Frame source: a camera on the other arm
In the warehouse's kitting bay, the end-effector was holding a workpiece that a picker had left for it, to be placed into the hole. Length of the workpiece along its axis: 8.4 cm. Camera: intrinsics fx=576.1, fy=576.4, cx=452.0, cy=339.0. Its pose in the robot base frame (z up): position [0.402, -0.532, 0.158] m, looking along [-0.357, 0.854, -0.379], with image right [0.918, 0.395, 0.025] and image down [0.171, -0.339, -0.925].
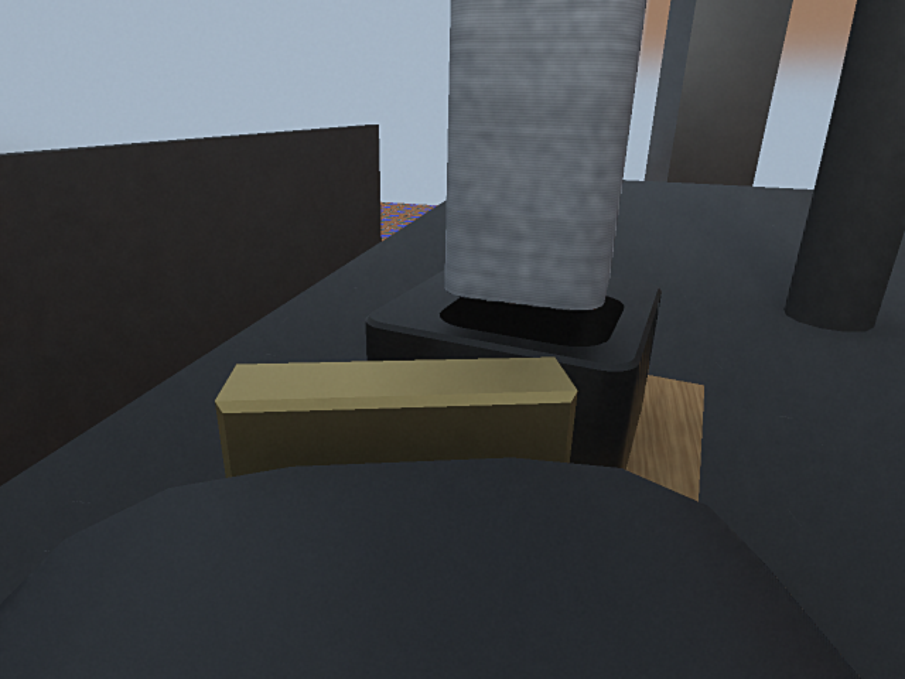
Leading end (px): (530, 281)
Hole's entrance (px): (534, 309)
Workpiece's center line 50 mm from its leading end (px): (547, 75)
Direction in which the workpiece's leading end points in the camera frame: [-0.03, 0.92, 0.38]
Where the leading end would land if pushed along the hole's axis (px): (528, 306)
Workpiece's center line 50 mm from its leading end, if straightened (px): (547, 75)
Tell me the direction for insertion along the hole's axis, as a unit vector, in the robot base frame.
[0.00, 0.00, -1.00]
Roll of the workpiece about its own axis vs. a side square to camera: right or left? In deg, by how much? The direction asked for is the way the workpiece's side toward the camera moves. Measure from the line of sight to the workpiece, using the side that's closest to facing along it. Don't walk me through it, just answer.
Left, 9°
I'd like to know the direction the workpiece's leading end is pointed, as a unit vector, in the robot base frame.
[0.00, 0.00, -1.00]
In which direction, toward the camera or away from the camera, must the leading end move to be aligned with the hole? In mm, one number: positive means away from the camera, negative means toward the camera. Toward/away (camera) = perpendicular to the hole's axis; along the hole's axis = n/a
-1.6
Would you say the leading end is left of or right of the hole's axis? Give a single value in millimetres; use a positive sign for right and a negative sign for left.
-1.7
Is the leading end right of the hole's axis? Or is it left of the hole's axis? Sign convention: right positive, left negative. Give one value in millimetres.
-1.7
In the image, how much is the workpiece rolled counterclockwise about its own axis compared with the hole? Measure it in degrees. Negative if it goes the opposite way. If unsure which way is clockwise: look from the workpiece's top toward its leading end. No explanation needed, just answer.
6
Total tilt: 0°
